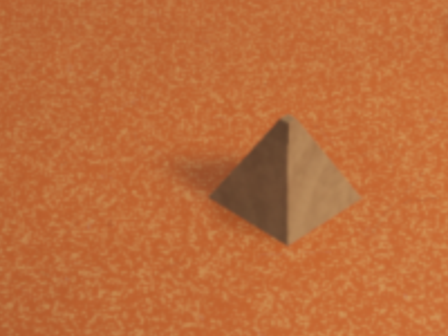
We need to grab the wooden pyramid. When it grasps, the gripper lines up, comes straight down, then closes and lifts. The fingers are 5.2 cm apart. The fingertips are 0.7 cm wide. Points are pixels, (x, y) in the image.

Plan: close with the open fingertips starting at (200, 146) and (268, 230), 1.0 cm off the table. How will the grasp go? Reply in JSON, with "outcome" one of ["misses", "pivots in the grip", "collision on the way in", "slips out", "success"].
{"outcome": "slips out"}
